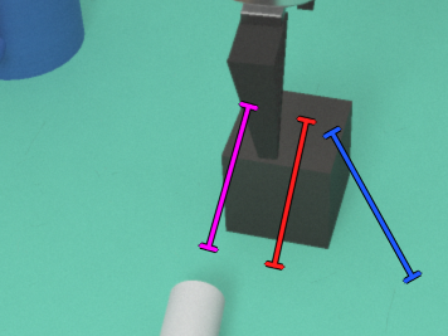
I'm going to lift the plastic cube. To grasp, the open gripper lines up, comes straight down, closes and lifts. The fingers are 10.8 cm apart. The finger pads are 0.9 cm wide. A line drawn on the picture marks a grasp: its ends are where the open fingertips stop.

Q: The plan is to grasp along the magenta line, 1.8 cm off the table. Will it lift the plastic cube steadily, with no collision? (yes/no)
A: no
